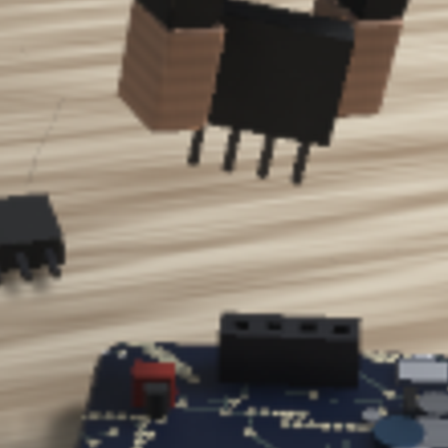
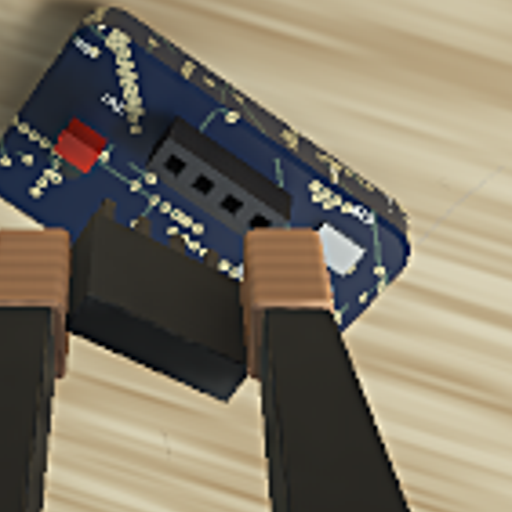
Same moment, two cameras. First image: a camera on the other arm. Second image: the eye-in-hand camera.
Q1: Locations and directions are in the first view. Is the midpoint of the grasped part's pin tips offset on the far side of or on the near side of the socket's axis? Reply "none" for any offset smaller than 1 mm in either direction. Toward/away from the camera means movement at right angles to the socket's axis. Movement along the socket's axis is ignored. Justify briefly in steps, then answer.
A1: The first view: leading end at [244, 172], socket at [290, 326]
The second view: leading end at [159, 229], socket at [216, 195]
Let g be the gap along the axis, d the offset away from the first view's camera, and s the offset to the right in the first view
s ≈ -7.3 mm
In the first view it looks 22.1 mm out along the axis: 0.84 g + 0.54 d + 0.01 s = 22.1
In the second view it looks 6.1 mm out along the axis: 0.43 g - 0.85 d + 0.3 s = 6.1
Solving: g = 24.6 mm, d = 2.7 mm
Answer: Far side

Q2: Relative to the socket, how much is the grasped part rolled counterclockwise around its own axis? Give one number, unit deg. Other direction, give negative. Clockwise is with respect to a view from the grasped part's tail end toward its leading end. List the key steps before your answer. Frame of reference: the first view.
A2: Across its leading end, its midline runs from [187, 162] to [300, 183]
Matched to the socket, that would run from [187, 160] to [300, 184]
So it's rolled about 4° counterclockwise
Answer: 4

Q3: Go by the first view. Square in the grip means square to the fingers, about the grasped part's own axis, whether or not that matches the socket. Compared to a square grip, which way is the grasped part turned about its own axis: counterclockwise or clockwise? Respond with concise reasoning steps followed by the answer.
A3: Across its leading end, its midline runs from [187, 162] to [300, 183]
Square in the fingers, that would run from [194, 177] to [292, 167]
So it's rolled about 30° clockwise
Answer: Clockwise

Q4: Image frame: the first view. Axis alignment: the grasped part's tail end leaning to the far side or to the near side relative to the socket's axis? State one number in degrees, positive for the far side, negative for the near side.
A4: -1

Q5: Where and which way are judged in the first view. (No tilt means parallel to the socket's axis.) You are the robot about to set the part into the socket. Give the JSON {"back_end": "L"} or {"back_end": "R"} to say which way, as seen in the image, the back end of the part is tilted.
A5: {"back_end": "R"}

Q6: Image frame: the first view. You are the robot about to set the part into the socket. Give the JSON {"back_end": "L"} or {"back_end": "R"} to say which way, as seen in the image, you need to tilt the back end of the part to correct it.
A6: {"back_end": "L"}
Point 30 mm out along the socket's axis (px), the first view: [295, 149]
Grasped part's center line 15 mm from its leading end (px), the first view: [264, 80]
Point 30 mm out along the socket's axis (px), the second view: [190, 295]
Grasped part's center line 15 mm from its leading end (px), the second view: [159, 298]
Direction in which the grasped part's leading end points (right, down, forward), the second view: [0.03, -0.56, 0.83]
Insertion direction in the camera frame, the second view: [0.18, -0.46, 0.87]
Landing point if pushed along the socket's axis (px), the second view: [185, 154]
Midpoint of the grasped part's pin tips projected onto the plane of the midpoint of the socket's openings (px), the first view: [243, 315]
